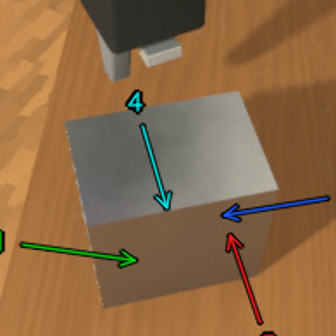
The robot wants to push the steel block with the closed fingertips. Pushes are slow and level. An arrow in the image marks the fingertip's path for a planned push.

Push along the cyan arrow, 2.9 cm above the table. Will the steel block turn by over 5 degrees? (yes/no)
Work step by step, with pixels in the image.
The push goes from [142, 125] to [166, 207].
In the image, it goes mostly down.
The center of mass is at [168, 204]. Projected to the push's height, it's at [168, 216].
The push's line passes through the center of mass.
Pushing down, through the center of mass, slides it with almost no turn.
Answer: no
